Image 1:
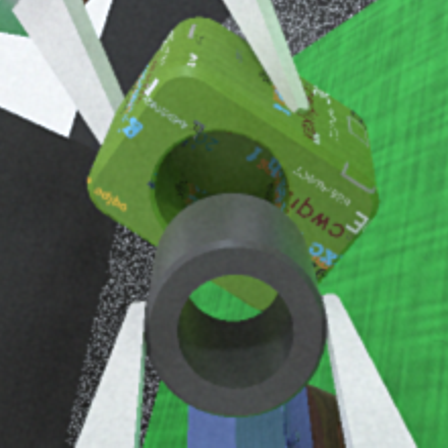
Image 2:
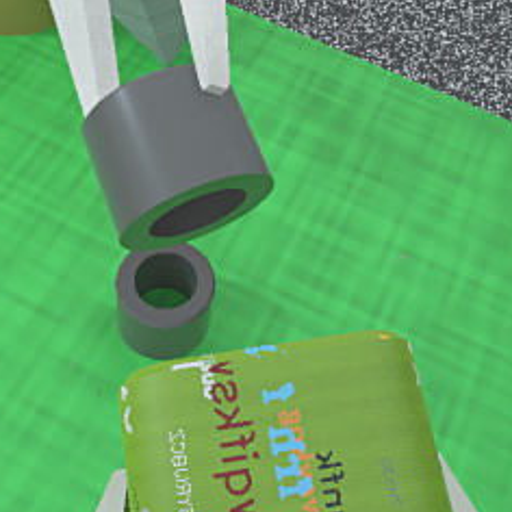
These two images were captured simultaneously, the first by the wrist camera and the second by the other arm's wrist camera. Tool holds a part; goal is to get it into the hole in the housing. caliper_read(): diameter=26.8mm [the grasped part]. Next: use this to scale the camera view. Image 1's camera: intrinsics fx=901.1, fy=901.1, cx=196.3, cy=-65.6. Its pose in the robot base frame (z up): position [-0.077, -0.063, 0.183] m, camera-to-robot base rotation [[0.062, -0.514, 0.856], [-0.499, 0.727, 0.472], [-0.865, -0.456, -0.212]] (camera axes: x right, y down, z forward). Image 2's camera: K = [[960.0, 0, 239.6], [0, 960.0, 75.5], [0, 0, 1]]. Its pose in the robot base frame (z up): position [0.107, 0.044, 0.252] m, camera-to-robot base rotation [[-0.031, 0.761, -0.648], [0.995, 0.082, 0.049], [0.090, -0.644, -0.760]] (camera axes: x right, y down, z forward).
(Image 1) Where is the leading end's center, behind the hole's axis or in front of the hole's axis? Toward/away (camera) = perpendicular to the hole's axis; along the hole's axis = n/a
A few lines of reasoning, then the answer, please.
Image 1: leading end at (232, 271), hole at (221, 195)
Image 2: leading end at (198, 213), hole at (258, 383)
Let g be the gap along the axis, d the offset away from image 1's camera, and s the offset to the right in image 1
s ≈ 3.7 mm
In image 1 it looks 11.8 mm out along the axis: 0.52 g + 0.85 d - 0.02 s = 11.8
In image 2 it looks 27.4 mm out along the axis: 0.98 g - 0.11 d - 0.16 s = 27.4
Solving: g = 28.2 mm, d = -3.3 mm
Final answer: In front
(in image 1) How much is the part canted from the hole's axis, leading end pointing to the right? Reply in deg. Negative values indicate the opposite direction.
-4
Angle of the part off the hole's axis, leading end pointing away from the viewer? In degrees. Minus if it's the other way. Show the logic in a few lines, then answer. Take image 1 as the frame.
If it were straight, the part would be seen about 36° from end-on
It's seen about 23° from end-on
Its tail end leans 36 - 23 = 13° toward the viewer, so its leading end points away from the viewer
Final answer: 13
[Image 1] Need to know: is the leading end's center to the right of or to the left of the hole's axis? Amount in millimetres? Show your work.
Leading end at (232, 271), hole at (221, 195)
Gap along the axis ≈ 28.1 mm
Pushed straight in, it lands at (241, 183)
Its miss has a component of 18.9 px to the right
Scale that way ≈ 5.05 px/mm
Offset = 18.9 / 5.05 = 3.7 mm
Final answer: 3.7 mm right
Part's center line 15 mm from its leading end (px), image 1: (234, 313)
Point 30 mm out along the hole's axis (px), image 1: (207, 292)
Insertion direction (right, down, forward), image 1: [0.10, -0.26, 0.96]
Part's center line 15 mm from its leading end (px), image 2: (166, 133)
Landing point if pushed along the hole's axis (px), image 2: (226, 391)
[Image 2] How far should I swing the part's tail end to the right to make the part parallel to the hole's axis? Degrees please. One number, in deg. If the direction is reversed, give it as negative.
12
